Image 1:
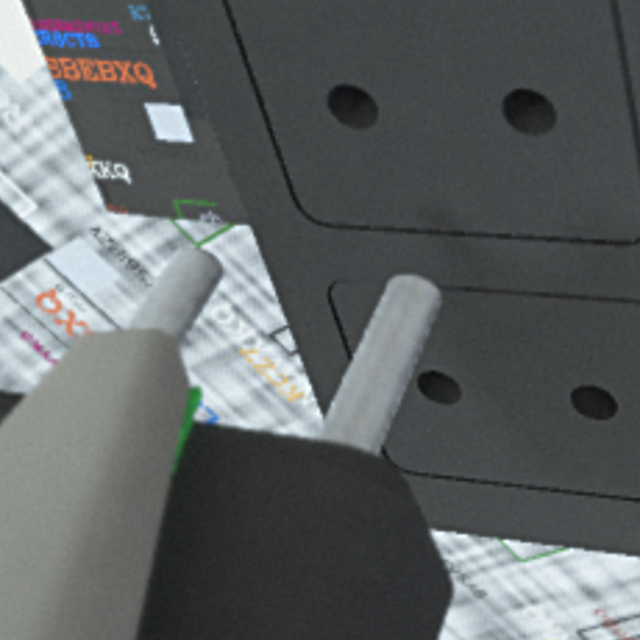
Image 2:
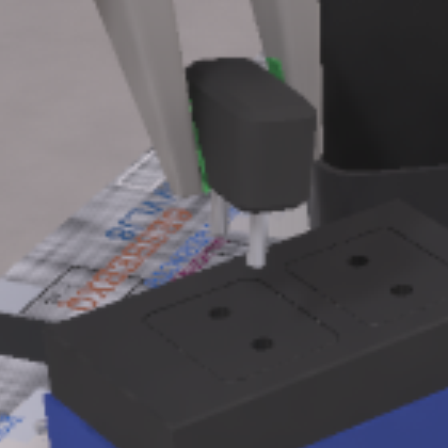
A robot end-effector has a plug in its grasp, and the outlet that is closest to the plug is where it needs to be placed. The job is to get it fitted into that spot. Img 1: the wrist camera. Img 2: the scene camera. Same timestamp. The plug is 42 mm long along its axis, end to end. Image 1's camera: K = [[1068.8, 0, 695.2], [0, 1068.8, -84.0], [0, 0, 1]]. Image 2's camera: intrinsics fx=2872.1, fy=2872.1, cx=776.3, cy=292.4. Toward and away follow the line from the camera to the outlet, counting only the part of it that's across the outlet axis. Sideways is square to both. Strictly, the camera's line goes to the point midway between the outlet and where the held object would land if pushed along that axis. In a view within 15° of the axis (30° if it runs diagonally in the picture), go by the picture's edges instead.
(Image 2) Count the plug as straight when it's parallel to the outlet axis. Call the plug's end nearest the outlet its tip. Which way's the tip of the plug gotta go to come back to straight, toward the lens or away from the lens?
Away

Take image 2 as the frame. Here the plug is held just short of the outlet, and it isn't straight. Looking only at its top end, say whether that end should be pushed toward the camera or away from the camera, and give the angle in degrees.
Toward the camera, 5°

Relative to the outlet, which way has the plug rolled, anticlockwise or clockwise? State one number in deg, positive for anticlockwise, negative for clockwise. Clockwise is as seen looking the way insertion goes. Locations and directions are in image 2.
-5

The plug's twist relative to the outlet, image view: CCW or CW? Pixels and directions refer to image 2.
CW

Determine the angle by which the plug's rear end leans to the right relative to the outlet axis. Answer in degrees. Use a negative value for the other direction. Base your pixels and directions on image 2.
9

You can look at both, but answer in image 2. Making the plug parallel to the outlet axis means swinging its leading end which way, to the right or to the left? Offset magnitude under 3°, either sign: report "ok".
right

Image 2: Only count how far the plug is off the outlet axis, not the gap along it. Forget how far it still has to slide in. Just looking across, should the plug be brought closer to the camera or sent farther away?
farther away

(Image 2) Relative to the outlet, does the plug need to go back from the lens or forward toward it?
Back from the lens, 1.4 mm.
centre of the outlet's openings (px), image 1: (438, 109)
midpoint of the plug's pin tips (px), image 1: (307, 272)
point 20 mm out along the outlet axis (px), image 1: (338, 255)
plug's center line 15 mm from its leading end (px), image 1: (208, 456)
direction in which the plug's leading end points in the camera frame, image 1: [0.18, -0.59, 0.79]
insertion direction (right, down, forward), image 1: [0.20, -0.44, 0.87]
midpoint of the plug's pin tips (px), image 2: (236, 249)
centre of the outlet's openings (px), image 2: (240, 328)
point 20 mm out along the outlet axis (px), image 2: (233, 254)
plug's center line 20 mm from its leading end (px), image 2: (242, 170)
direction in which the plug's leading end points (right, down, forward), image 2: [-0.14, 0.91, 0.39]
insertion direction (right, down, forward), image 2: [-0.01, 0.87, 0.50]
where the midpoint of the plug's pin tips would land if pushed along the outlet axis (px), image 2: (244, 330)
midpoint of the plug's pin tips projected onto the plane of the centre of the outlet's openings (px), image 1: (424, 109)

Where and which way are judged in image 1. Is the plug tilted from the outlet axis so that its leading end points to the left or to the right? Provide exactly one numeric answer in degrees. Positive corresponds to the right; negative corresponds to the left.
-7

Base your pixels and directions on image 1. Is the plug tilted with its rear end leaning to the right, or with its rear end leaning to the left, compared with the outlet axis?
right

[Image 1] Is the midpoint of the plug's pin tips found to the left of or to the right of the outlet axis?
left

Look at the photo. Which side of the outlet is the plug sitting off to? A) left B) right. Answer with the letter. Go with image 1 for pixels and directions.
A
